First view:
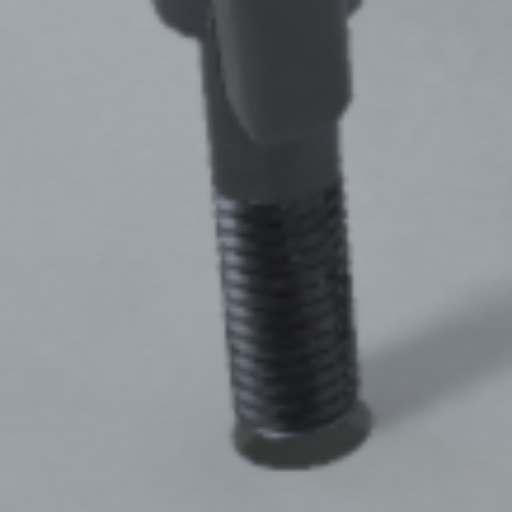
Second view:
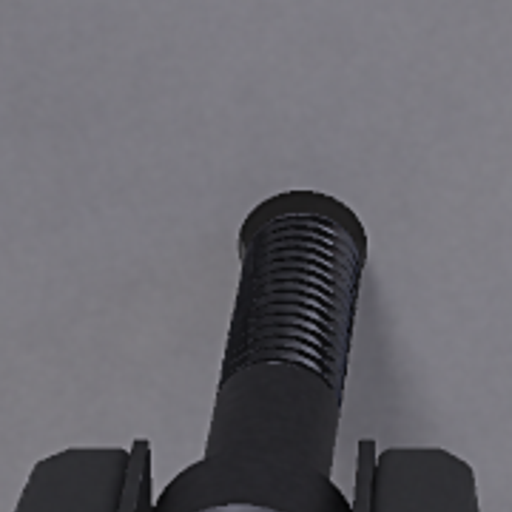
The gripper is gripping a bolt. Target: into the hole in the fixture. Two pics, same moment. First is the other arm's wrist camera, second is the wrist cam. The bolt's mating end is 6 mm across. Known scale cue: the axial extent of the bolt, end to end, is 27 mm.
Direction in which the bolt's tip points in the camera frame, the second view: [0.03, -0.38, 0.92]
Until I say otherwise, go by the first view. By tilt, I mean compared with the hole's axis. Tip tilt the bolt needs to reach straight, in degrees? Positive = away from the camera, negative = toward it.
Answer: -2°
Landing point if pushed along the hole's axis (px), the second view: (305, 245)
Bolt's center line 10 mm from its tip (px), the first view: (282, 228)
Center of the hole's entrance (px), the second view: (302, 247)
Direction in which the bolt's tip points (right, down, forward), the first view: [0.00, 0.88, 0.47]
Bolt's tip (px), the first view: (297, 405)
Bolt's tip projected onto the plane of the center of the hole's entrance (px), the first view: (300, 427)
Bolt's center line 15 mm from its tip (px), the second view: (272, 436)
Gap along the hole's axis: 1.3 mm
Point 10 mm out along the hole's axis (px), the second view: (291, 356)
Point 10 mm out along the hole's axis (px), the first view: (280, 249)
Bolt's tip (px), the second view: (304, 259)
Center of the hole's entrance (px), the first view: (302, 428)
